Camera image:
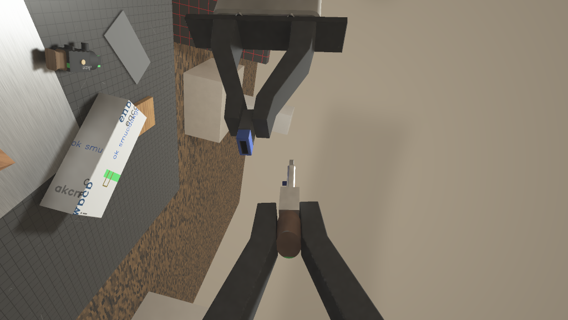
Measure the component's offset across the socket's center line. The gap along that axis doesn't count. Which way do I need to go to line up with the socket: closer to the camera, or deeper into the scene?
Closer to the camera.
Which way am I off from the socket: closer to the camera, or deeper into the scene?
Deeper into the scene.
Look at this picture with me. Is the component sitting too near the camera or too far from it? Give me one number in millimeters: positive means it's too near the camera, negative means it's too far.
-7.0 mm
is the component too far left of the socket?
no
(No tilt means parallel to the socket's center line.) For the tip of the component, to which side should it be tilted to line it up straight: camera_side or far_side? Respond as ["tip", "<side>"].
["tip", "camera_side"]
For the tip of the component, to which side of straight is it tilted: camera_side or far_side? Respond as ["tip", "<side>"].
["tip", "far_side"]
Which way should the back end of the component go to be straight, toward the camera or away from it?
Away from the camera, by 6°.
